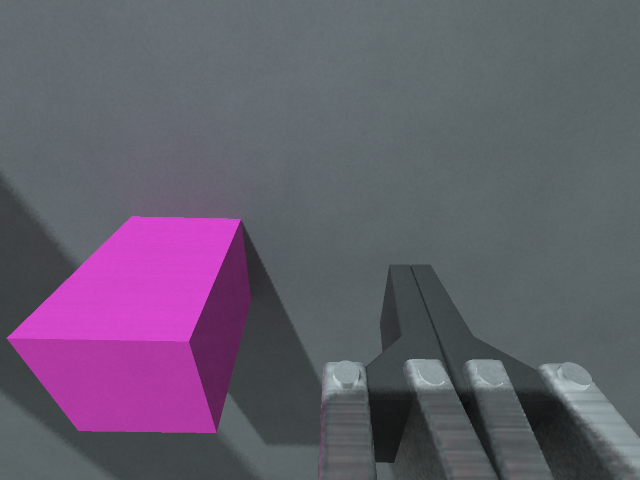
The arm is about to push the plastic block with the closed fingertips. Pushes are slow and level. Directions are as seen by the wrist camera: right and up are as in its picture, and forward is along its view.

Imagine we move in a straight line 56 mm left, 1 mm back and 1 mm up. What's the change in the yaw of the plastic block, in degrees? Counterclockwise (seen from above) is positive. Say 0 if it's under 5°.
0

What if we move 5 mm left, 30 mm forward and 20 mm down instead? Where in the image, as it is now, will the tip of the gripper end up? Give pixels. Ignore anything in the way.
(371, 335)

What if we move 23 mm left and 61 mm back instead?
(336, 404)

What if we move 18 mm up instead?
(403, 234)

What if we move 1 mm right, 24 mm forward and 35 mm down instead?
(389, 380)

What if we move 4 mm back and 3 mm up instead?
(407, 288)

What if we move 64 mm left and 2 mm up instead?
(186, 291)

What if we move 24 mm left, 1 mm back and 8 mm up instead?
(323, 270)
